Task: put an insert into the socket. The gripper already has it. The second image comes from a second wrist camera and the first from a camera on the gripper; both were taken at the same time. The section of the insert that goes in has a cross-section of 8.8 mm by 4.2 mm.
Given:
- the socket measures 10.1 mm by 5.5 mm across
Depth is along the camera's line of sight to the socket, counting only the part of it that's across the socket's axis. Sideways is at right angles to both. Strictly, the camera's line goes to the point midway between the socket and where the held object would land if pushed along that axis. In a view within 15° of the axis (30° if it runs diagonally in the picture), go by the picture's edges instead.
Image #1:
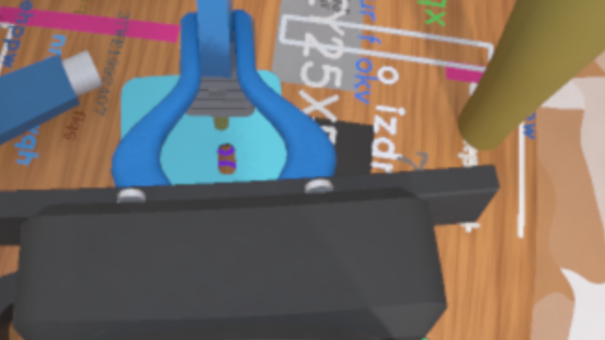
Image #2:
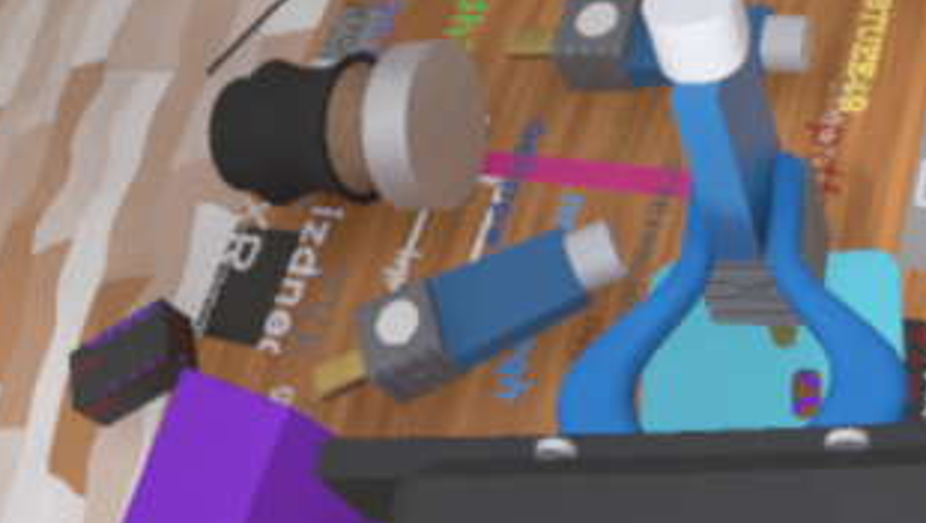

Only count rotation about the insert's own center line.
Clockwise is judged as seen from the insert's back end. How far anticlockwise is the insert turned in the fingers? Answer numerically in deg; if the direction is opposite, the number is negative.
-4
